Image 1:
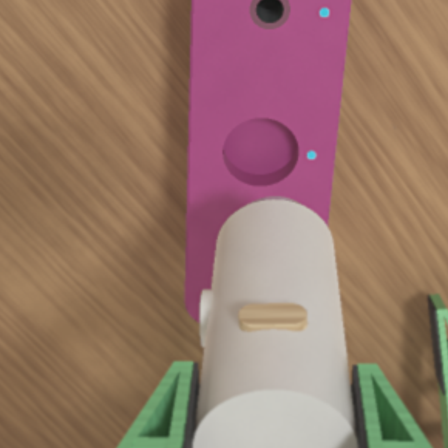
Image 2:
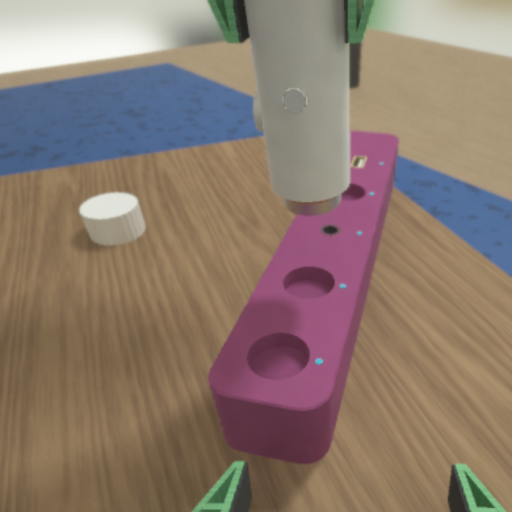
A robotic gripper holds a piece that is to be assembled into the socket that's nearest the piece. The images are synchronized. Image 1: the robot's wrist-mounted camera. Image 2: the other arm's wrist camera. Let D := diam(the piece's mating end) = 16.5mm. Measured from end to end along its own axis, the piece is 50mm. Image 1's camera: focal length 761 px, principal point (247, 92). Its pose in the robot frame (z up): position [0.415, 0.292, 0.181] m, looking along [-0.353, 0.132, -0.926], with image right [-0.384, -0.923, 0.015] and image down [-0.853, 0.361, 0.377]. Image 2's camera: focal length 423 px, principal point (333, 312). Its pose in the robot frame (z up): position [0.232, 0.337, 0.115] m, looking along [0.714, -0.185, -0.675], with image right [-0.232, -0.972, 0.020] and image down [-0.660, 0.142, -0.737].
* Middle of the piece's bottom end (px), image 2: (311, 201)
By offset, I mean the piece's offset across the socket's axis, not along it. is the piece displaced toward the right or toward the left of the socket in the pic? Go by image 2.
toward the right
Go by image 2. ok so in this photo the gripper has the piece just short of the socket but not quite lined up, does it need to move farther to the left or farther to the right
farther to the left
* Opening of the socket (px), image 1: (260, 152)
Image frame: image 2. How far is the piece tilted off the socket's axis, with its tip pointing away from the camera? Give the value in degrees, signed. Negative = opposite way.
1
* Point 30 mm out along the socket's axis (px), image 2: (307, 199)
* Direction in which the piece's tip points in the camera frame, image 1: [0.03, -0.41, 0.91]
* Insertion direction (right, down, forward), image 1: [-0.01, -0.38, 0.93]
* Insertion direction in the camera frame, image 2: [-0.02, 0.74, 0.68]
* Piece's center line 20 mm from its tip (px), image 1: (275, 300)
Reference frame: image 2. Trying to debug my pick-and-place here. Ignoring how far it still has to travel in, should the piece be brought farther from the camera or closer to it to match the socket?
Farther
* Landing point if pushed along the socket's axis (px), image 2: (313, 285)
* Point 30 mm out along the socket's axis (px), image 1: (265, 224)
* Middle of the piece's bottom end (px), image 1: (274, 231)
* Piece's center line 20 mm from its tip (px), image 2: (306, 128)
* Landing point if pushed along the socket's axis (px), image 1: (268, 158)
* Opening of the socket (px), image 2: (309, 281)
